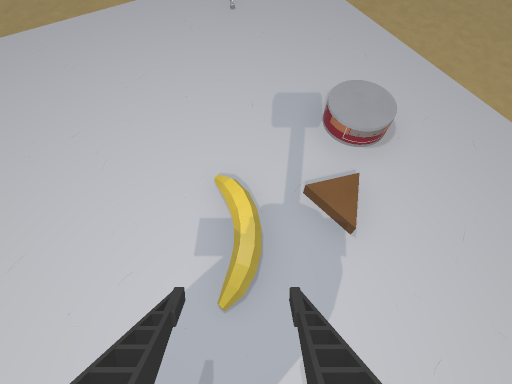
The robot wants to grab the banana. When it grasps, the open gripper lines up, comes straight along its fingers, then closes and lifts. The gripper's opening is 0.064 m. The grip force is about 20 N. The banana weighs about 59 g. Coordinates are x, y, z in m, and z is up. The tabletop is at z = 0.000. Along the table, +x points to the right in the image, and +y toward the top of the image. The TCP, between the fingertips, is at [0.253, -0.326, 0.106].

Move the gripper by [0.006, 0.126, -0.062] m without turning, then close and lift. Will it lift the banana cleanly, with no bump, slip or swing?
No

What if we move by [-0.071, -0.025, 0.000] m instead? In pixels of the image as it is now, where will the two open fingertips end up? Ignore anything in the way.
[54, 339] and [167, 339]

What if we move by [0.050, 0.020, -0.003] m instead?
[266, 263] and [363, 263]

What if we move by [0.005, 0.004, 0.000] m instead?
[194, 287] and [297, 287]

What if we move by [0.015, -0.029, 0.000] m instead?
[204, 348] and [318, 348]
